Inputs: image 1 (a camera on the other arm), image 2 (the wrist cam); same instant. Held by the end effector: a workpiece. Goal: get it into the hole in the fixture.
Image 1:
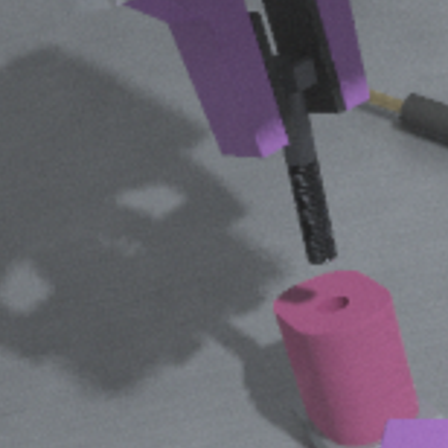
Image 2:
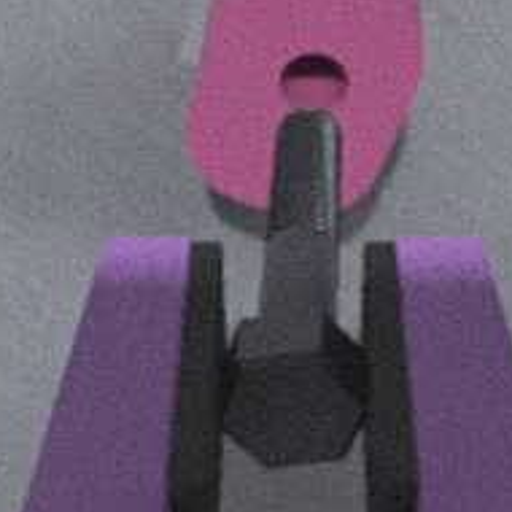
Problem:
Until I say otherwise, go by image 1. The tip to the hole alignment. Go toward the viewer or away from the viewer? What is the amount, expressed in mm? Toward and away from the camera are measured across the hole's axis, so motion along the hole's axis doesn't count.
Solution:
Away, 1 mm

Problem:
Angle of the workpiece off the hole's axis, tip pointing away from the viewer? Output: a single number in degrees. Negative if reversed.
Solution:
+5

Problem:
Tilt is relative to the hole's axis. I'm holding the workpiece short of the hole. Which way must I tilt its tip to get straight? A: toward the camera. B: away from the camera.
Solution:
A

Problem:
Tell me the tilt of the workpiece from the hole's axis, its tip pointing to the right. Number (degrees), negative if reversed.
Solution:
-3

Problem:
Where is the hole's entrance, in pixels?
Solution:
(332, 304)

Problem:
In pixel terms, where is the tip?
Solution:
(322, 257)

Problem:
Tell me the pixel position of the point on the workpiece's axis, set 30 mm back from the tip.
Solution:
(291, 110)

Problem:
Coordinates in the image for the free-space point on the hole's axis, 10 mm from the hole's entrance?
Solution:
(319, 259)

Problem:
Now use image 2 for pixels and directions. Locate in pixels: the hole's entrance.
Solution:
(313, 83)

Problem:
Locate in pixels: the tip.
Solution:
(308, 135)

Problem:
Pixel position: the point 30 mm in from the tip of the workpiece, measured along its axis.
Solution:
(296, 330)

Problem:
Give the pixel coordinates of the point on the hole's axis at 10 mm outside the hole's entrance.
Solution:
(310, 140)

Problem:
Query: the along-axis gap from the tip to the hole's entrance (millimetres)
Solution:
10 mm

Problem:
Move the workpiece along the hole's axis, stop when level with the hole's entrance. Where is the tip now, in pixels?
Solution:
(312, 77)

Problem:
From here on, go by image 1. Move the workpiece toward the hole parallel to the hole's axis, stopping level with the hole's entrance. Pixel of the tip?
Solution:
(335, 305)
